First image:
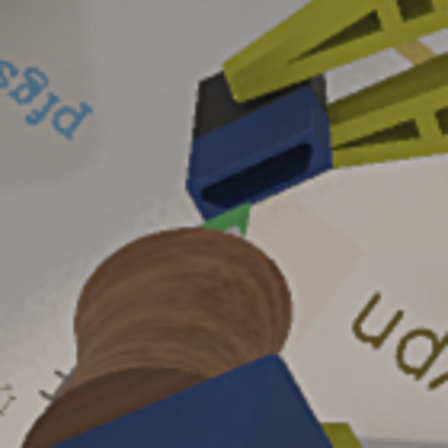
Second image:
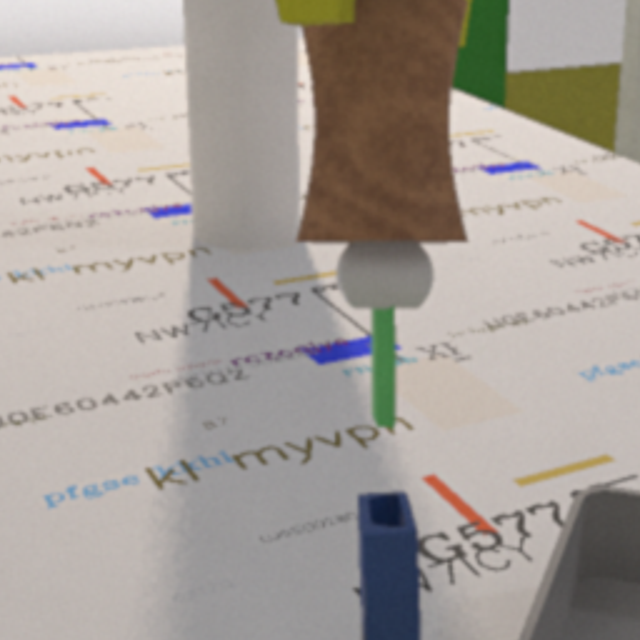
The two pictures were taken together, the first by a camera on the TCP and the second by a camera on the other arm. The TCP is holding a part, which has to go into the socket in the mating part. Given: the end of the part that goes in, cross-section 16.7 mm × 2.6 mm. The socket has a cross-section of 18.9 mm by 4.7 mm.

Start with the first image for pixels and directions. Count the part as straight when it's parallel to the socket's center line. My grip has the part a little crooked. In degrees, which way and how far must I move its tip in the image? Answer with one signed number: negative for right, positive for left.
4°

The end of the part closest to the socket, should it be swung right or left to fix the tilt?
It should be swung left.

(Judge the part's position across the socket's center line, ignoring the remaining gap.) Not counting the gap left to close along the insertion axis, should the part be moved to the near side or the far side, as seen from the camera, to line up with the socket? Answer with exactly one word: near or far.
near

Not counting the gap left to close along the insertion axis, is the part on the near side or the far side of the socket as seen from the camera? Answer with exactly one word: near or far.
far

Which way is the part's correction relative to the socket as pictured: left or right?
Right

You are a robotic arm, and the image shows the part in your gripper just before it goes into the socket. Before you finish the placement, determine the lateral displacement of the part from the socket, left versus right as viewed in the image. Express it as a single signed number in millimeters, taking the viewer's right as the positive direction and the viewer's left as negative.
-7.6 mm

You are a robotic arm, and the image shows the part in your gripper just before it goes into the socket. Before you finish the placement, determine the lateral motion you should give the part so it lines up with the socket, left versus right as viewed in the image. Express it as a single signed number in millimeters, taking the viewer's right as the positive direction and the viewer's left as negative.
+7.6 mm
